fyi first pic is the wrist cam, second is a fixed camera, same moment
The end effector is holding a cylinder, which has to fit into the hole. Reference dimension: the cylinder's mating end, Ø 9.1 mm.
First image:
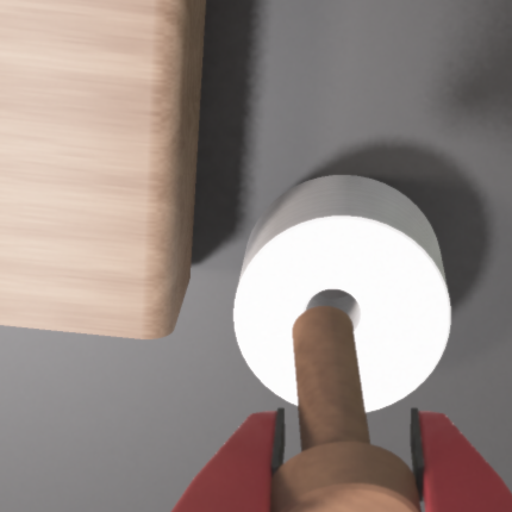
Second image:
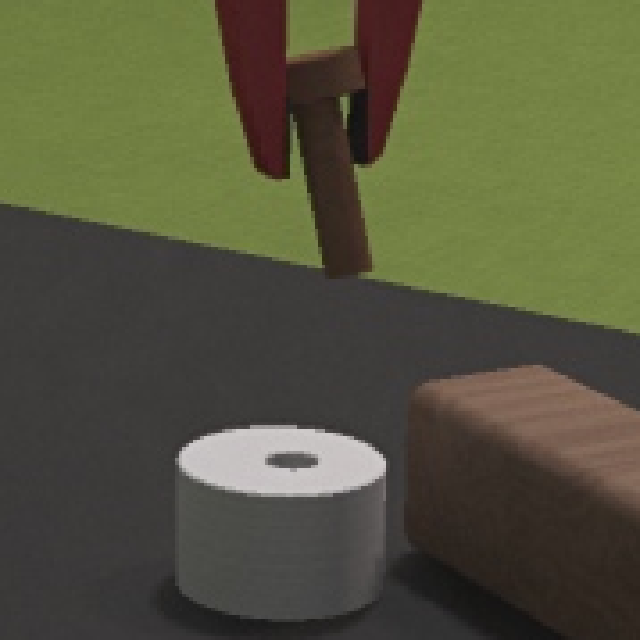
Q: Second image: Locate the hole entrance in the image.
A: (291, 459)

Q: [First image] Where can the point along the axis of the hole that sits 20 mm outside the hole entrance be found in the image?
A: (331, 363)

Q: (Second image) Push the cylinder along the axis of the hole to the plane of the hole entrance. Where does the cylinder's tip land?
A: (345, 481)

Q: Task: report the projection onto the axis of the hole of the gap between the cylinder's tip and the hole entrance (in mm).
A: 40.4 mm

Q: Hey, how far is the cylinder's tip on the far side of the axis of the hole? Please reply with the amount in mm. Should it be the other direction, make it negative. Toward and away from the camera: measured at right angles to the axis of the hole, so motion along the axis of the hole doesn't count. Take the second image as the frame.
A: -11.6

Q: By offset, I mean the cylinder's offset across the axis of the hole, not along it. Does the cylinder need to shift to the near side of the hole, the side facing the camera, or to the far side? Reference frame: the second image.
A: far

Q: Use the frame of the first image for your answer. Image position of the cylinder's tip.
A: (322, 330)

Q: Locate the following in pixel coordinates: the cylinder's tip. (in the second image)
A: (349, 273)

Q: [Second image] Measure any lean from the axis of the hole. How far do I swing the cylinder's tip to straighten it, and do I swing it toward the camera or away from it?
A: 8°, away from the camera

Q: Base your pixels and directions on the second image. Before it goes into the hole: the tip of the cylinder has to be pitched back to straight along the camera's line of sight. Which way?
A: Away from the lens

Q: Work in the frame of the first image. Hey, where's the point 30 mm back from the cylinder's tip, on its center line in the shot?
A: (339, 477)

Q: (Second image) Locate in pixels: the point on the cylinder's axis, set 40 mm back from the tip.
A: (306, 60)

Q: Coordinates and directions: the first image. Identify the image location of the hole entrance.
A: (333, 315)

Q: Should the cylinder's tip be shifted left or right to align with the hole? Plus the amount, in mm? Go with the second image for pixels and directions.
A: left, 10.1 mm

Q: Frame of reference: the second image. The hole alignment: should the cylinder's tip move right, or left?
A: left

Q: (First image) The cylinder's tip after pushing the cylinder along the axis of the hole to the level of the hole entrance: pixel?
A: (326, 235)

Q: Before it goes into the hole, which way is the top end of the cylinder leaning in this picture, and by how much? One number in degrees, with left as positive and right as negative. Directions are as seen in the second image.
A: 12°

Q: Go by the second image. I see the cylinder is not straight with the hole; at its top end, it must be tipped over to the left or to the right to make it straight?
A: It must be tipped to the right.
